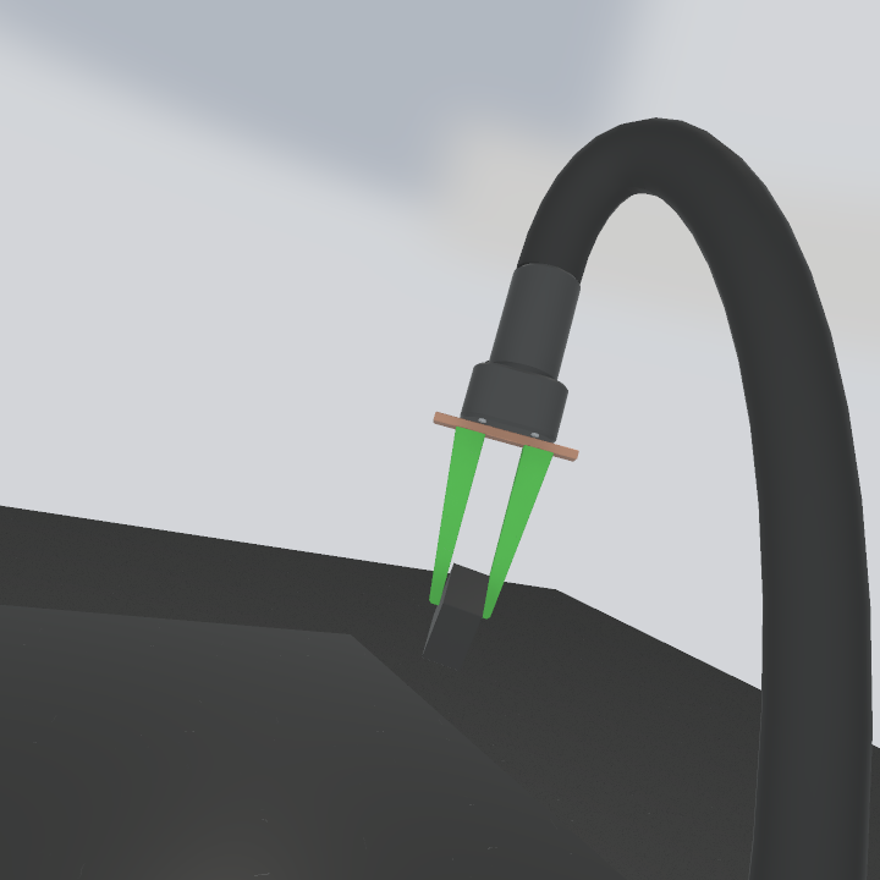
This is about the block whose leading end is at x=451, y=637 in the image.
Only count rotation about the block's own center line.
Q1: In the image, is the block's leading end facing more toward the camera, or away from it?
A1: Toward

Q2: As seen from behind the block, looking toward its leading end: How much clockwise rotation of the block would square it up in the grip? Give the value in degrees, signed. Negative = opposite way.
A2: 4.6
